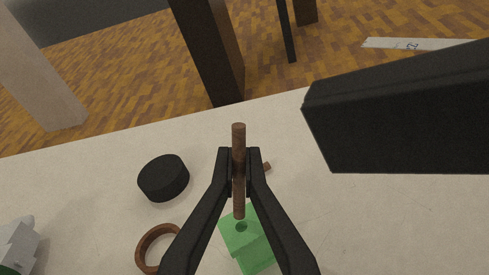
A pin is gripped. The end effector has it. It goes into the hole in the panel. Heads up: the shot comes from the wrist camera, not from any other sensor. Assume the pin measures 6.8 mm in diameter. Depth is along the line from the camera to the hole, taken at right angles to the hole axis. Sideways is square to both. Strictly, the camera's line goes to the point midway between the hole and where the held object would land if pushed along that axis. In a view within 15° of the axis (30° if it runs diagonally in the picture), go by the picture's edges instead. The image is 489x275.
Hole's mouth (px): [241, 226]
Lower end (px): [239, 215]
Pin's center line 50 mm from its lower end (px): [238, 137]
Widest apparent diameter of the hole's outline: 13 px
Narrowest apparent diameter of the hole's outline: 11 px
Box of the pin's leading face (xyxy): [233, 211, 245, 220]
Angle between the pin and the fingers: 100 degrees
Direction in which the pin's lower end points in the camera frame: [0.00, 0.87, 0.49]
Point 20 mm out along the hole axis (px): [230, 205]
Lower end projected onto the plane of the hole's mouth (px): [242, 221]

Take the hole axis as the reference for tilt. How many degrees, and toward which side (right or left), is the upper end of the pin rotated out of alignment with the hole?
19° to the right

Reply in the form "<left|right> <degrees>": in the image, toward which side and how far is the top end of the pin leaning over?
right 19

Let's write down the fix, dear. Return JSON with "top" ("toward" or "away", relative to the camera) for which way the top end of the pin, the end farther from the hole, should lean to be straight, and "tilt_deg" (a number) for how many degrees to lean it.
{"top": "toward", "tilt_deg": 4}

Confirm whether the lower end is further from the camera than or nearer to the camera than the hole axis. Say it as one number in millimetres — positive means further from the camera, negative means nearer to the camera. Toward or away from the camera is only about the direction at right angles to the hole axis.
2.9

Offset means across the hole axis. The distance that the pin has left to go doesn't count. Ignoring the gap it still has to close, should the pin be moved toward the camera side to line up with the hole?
Yes
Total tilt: 20 degrees
